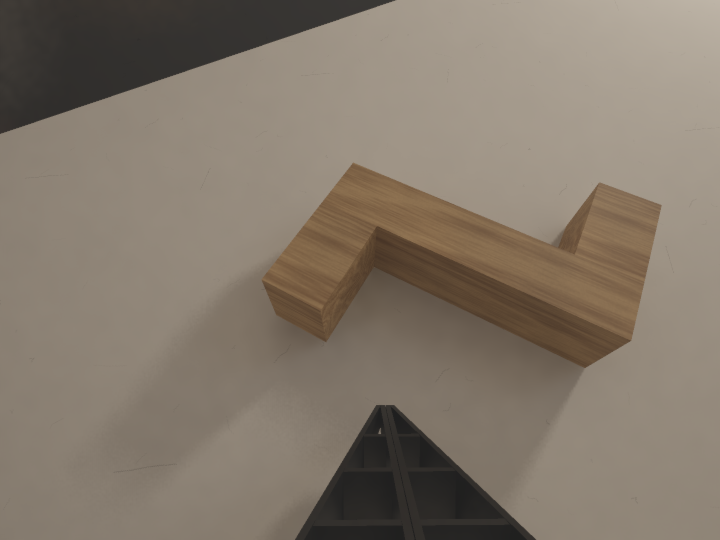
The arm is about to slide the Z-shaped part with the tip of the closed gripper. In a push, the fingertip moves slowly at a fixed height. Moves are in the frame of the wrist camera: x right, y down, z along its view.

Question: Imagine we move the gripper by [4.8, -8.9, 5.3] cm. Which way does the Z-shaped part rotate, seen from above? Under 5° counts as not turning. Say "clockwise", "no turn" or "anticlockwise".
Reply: clockwise

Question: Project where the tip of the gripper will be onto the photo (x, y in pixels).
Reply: [478, 187]

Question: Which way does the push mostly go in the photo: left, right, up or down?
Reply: up

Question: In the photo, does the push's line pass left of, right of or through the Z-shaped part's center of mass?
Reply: Left of it
